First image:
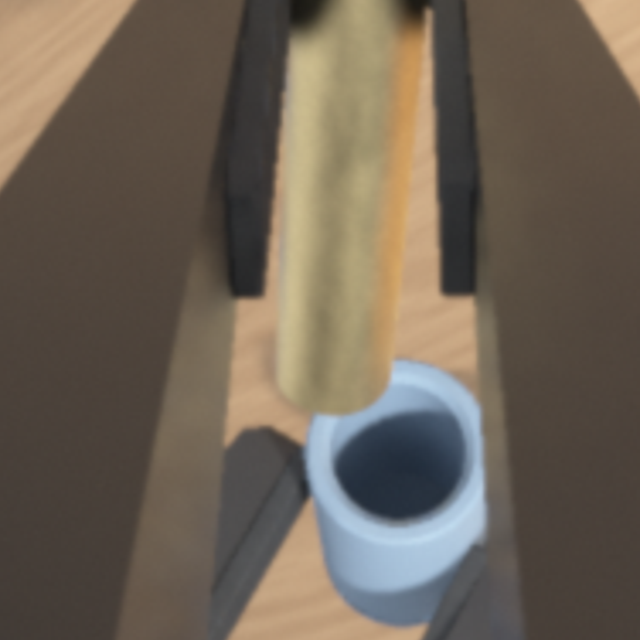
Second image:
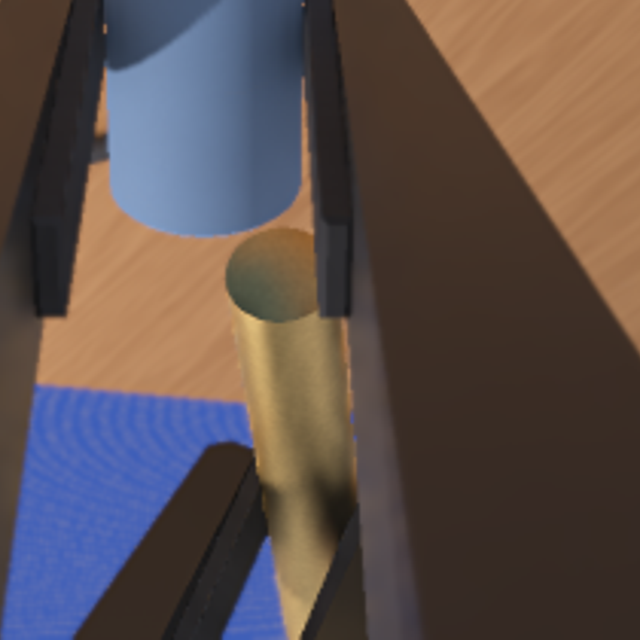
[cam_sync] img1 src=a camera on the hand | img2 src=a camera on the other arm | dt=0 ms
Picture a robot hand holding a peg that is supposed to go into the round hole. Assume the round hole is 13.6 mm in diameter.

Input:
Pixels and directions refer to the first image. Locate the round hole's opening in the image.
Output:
(397, 448)

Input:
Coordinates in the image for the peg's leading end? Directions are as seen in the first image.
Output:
(333, 367)

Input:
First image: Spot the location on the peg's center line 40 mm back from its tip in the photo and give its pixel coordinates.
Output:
(354, 65)

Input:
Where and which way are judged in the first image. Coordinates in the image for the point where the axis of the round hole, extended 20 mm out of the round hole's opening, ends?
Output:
(394, 382)

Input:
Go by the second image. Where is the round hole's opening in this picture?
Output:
(205, 183)

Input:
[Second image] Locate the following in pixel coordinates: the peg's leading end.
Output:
(281, 273)

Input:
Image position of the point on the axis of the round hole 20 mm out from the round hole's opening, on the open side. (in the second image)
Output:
(207, 350)

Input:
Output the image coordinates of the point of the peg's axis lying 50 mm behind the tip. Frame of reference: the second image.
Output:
(314, 519)

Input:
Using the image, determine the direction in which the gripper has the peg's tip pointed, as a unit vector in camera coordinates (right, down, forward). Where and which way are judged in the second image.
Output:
[-0.09, -0.73, -0.68]

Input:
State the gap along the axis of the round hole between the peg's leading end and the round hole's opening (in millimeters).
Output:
11.2 mm

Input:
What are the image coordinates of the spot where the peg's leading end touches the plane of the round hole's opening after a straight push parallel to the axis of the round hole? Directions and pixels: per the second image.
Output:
(282, 179)

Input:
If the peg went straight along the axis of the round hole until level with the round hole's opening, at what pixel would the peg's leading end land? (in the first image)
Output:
(338, 403)

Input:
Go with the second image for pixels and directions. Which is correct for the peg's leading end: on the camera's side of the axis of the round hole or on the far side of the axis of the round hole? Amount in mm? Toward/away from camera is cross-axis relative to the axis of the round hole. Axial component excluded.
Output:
Far side, 0.9 mm

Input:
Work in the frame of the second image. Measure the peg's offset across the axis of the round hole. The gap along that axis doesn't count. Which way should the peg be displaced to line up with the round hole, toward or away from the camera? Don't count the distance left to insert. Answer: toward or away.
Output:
toward

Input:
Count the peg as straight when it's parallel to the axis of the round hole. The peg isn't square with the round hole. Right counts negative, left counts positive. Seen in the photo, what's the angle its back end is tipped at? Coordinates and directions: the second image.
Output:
-5°

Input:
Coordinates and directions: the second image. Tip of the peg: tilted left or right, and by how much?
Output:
Left by 5°

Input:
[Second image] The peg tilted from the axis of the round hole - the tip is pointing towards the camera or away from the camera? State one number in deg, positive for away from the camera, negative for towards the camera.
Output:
-19

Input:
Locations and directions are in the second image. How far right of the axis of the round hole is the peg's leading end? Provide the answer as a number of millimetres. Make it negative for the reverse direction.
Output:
+7.4

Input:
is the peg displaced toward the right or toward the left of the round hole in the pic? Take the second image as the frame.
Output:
toward the right
